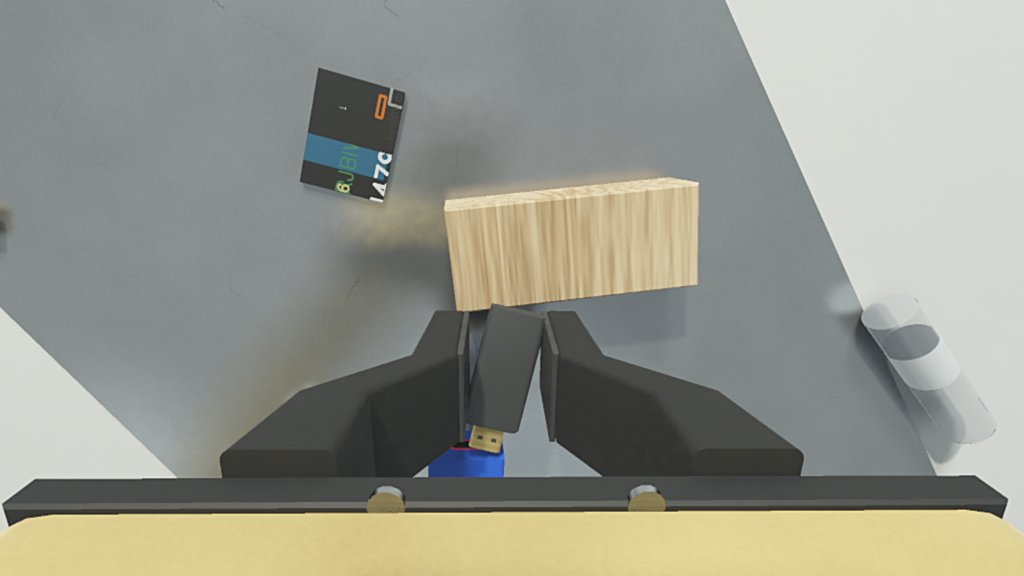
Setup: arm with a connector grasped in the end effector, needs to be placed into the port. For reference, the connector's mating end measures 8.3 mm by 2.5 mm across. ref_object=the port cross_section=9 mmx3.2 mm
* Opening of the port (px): (466, 444)
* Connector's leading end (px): (483, 448)
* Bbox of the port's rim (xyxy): [450, 441, 482, 448]
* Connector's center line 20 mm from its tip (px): (502, 376)
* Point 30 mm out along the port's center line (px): (469, 343)
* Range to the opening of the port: 15.0 cm
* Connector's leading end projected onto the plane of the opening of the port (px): (483, 459)
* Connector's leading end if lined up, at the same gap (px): (466, 434)

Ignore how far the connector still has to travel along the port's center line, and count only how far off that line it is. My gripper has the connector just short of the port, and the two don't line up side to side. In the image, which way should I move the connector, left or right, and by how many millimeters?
Left, 4.8 mm

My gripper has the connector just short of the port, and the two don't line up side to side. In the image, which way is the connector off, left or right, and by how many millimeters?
Right, 4.8 mm

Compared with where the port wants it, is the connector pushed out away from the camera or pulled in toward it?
Pulled in

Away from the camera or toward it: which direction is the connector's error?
Toward the camera.

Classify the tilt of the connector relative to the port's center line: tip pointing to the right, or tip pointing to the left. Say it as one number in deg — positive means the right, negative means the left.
-11

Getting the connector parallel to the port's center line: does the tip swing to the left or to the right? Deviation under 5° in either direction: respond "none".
Right

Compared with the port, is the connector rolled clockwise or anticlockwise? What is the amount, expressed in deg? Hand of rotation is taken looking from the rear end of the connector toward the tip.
4° clockwise

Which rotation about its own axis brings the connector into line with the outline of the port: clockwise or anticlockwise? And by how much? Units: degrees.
4° anticlockwise

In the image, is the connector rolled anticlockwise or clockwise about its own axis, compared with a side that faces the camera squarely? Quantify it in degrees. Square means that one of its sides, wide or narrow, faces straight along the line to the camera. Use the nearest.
6° anticlockwise

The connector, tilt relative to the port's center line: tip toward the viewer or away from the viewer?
Toward
